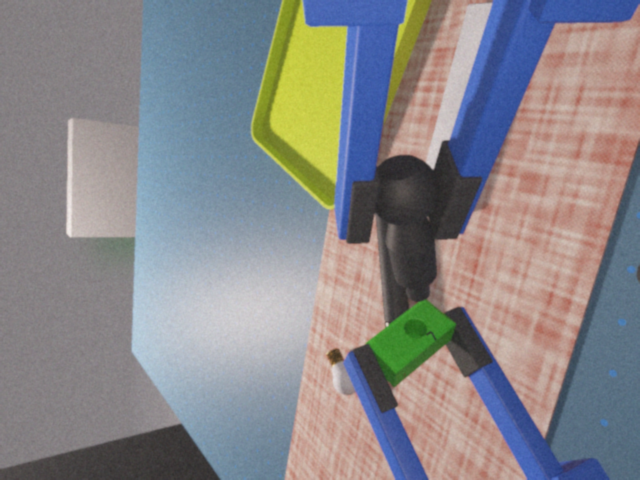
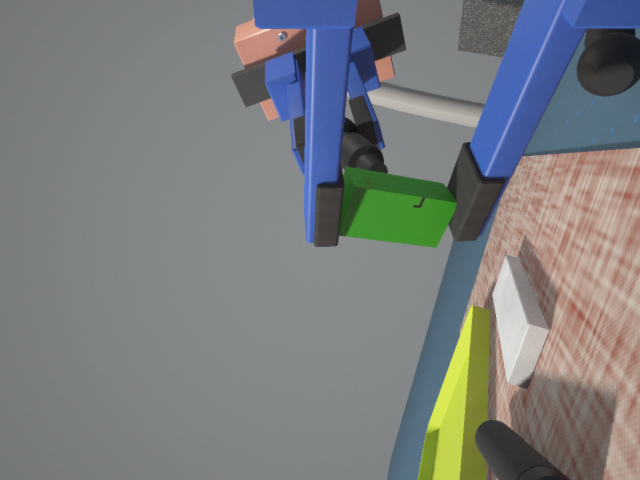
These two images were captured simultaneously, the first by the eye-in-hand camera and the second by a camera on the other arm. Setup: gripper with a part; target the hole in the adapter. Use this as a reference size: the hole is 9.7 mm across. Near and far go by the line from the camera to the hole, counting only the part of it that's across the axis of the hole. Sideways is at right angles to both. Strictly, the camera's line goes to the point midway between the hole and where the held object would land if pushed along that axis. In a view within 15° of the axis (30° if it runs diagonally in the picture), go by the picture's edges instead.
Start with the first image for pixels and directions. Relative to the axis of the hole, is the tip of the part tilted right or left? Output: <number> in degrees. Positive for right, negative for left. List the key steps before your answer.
Tip at x=418, y=293
50 mm back along its center line: x=404, y=196
If it were straight, that would be at x=432, y=200
The difference has a component of 28.9 px left
At about 3.17 px/mm, that's 28.9 / 3.17 = 9.1 mm
Its rear end leans asin(9.1 / 50) = 10° that way, so its tip points right
Final answer: 10
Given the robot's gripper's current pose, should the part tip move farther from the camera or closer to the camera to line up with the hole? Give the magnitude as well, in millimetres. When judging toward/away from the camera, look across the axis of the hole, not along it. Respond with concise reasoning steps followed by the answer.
The first image: tip at x=418, y=293, hole at x=415, y=327
The second image: tip at x=377, y=173, hole at x=390, y=194
Let g be the gap along the axis, d the offset away from the first image's camera, and s the offset to the right in the first image
s ≈ -0.9 mm
In the first image it looks 13.7 mm out along the axis: 0.53 g + 0.85 d = 13.7
In the second image it looks 9.9 mm out along the axis: 0.58 g - 0.81 d + 0.13 s = 9.9
Solving: g = 21.3 mm, d = 2.9 mm
Final answer: 2.9 mm closer
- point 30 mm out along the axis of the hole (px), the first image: x=422, y=286
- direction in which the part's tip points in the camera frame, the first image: [0.24, 0.71, 0.66]
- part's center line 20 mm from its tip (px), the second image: x=359, y=158
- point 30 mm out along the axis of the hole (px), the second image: x=370, y=158
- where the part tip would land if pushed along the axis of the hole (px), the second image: x=392, y=201
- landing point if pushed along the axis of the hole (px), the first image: x=414, y=322
